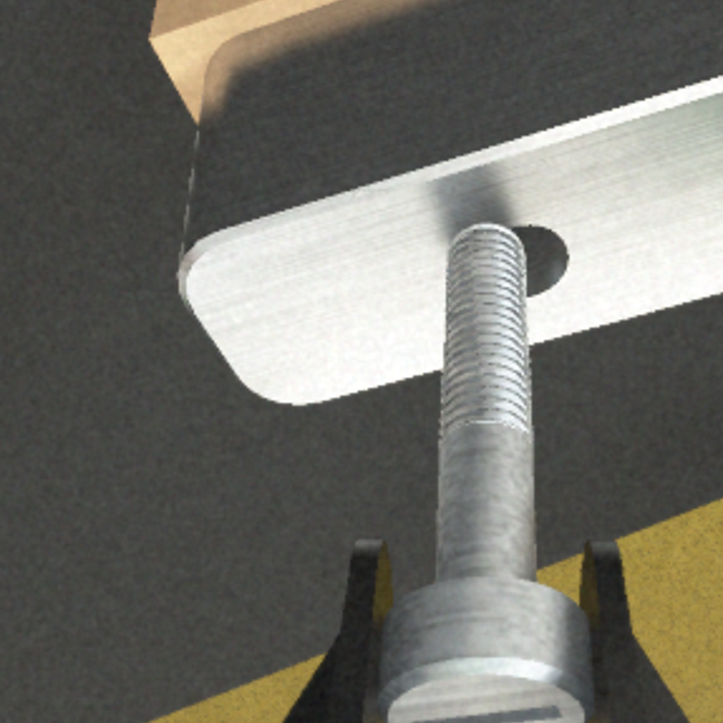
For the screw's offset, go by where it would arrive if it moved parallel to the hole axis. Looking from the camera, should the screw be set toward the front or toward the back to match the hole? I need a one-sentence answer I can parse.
It should be set toward the back.

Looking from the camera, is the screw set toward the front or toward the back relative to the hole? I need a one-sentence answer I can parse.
It is set toward the front.

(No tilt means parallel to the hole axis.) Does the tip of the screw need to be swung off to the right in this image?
No.

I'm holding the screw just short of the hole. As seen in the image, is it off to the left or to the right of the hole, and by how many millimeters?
To the left, 5 mm

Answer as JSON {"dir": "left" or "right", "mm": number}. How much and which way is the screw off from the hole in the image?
{"dir": "left", "mm": 5}
